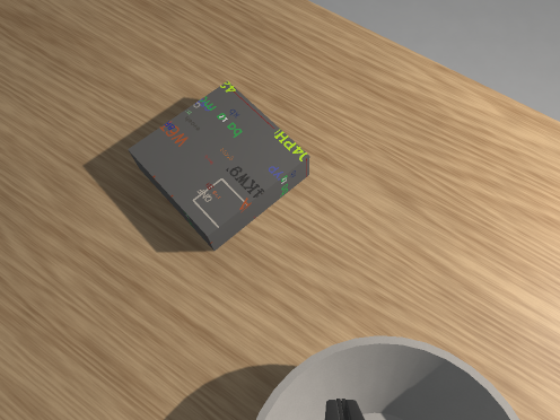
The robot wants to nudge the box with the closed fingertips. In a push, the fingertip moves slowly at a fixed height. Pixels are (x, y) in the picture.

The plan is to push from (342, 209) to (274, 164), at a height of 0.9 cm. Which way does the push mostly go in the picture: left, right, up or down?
left

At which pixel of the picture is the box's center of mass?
(221, 162)

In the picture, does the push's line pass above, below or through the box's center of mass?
Above it

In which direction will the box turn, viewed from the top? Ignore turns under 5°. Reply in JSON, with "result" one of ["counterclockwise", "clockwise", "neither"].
{"result": "counterclockwise"}
